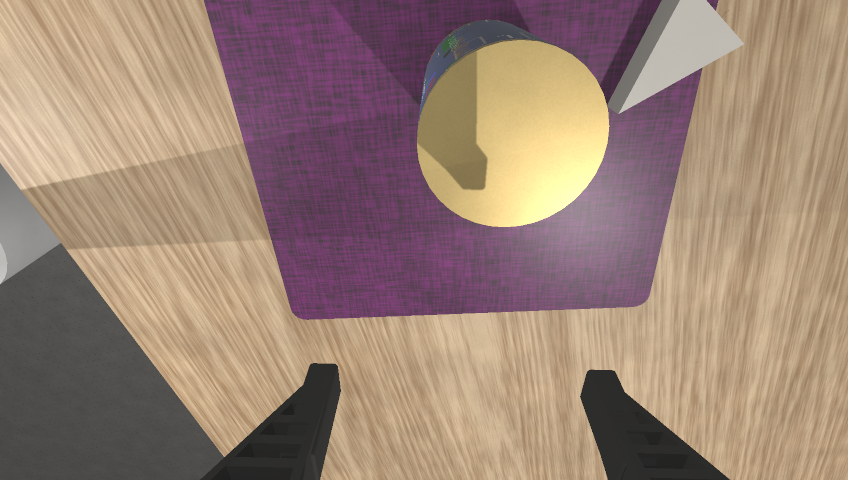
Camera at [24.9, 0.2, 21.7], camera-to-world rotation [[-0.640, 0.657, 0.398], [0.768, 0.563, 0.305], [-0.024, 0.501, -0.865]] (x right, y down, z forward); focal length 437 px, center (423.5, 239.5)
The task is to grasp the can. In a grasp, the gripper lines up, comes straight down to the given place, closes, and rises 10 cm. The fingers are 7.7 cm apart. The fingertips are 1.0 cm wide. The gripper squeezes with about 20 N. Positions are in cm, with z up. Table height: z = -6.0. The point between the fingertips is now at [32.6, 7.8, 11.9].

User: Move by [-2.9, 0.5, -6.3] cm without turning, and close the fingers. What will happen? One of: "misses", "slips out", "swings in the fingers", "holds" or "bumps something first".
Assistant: misses

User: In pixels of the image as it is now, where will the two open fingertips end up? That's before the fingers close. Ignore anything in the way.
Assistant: [417, 230] and [601, 234]

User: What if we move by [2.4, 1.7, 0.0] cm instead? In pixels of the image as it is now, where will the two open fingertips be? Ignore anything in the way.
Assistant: [340, 437] and [560, 443]

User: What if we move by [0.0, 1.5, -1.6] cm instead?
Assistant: [381, 361] and [596, 366]
